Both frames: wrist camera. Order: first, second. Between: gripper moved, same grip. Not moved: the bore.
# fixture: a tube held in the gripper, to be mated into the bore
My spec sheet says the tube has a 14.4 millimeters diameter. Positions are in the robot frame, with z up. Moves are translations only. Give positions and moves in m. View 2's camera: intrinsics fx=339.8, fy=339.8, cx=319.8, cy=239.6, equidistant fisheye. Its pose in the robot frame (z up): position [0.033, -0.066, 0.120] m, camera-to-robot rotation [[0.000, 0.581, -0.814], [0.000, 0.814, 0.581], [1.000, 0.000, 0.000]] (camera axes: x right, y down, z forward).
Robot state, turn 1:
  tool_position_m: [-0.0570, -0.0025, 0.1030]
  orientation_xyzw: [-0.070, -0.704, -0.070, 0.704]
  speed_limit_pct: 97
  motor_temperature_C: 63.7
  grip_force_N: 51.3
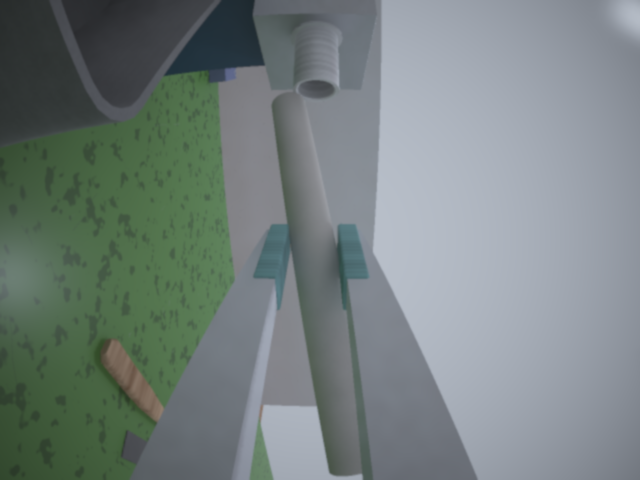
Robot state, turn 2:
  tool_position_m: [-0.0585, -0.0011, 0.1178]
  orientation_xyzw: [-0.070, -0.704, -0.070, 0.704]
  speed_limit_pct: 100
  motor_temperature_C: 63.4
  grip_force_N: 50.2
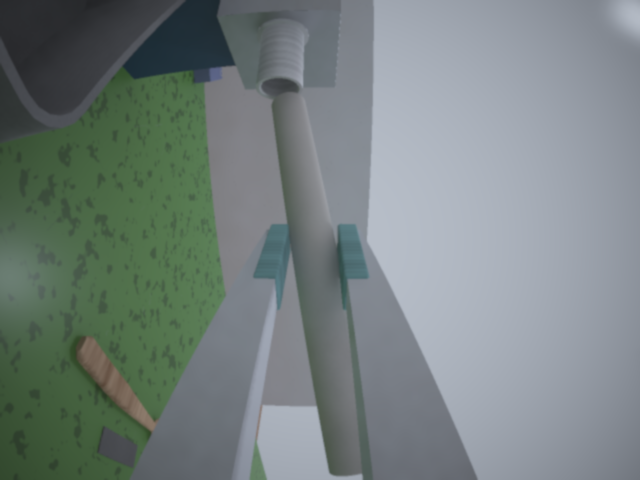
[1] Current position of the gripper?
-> [-0.0585, -0.0011, 0.1178]
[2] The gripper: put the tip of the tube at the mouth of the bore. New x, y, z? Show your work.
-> Now at [-0.0585, -0.0011, 0.1178]
Move by [0.0049, -0.0081, -0.0030]
x: -0.0585 + 0.0049 = -0.0536
y: -0.0011 - 0.0081 = -0.0092
z: 0.1178 - 0.0030 = 0.1148
Answer: [-0.0536, -0.0092, 0.1148]
